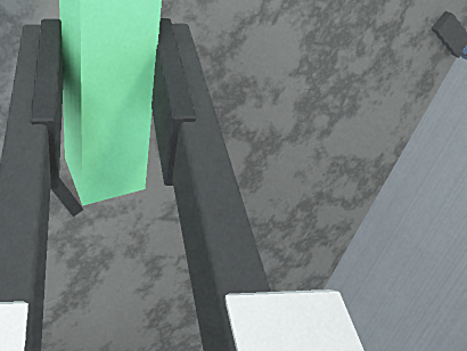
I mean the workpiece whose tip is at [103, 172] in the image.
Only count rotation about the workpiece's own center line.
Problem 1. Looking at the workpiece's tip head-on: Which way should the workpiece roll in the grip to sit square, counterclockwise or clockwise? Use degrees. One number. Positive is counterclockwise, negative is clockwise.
16
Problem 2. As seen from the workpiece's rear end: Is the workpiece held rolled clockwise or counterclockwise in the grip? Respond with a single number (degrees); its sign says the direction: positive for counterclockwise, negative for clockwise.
16
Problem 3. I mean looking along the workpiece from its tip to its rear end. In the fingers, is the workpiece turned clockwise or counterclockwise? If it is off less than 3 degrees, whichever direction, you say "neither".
clockwise
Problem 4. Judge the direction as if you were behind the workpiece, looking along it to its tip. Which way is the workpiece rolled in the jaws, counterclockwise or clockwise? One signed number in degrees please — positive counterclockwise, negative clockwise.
16
